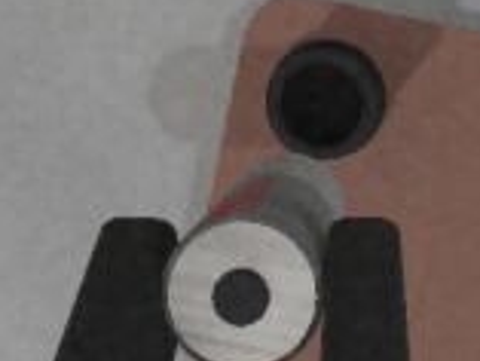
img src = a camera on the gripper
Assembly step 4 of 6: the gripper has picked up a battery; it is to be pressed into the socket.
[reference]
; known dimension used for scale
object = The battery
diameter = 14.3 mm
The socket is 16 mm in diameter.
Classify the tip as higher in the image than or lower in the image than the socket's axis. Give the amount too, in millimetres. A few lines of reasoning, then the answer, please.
Tip at (289, 206), socket at (321, 105)
Gap along the axis ≈ 69.6 mm
Pushed straight in, it lands at (319, 151)
Its miss has a component of 46.2 px toward the bottom of the picture
Scale that way ≈ 5.12 px/mm
Offset = 46.2 / 5.12 = 9.0 mm
Answer: Lower, 9.0 mm
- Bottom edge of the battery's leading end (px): (290, 260)
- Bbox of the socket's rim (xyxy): [280, 64, 362, 146]
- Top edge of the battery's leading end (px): (289, 152)
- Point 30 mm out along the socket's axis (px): (311, 116)
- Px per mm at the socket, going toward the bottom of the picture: 5.1
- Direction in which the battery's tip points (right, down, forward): [0.00, -0.04, 1.00]
